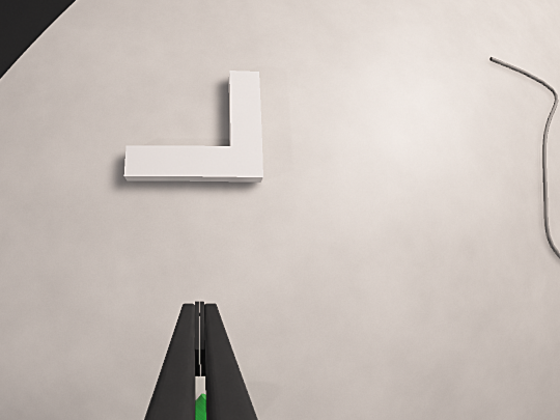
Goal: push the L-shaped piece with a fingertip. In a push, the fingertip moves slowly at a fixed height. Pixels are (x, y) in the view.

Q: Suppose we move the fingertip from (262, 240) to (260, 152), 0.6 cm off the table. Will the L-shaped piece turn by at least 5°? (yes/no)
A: yes
